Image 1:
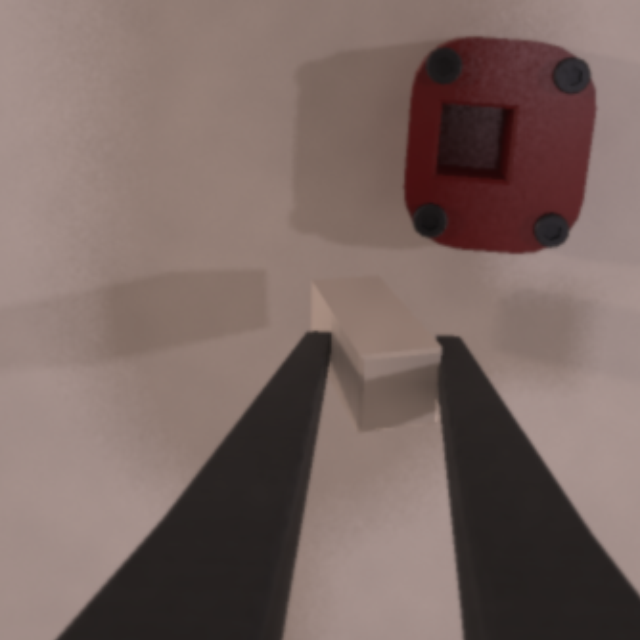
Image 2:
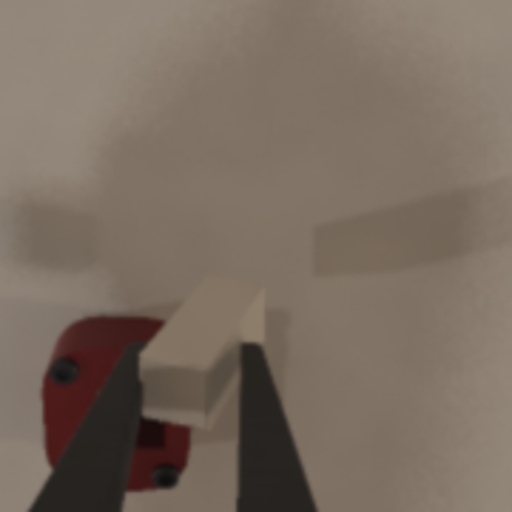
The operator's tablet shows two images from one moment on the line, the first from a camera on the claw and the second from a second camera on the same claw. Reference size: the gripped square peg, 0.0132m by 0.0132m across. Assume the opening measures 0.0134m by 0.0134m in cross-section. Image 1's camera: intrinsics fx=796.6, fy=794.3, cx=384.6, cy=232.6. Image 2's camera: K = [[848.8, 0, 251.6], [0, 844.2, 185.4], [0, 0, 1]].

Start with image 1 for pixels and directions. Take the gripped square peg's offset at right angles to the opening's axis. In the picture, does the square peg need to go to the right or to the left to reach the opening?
It needs to go to the right.
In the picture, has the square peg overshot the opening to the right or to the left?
It has overshot to the left.
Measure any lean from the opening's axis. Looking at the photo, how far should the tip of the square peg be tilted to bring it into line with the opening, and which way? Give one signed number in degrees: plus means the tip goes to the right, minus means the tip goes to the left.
19.1°
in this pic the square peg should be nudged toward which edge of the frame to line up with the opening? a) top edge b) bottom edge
a
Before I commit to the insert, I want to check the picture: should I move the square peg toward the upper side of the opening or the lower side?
Move it toward the upper side in the picture.
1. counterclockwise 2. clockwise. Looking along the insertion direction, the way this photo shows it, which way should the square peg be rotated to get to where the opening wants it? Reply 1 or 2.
2
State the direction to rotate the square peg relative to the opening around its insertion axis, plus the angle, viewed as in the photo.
clockwise, 2.4°
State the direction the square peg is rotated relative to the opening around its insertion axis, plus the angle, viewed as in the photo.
counterclockwise, 2.4°
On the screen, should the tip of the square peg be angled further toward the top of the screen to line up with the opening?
No
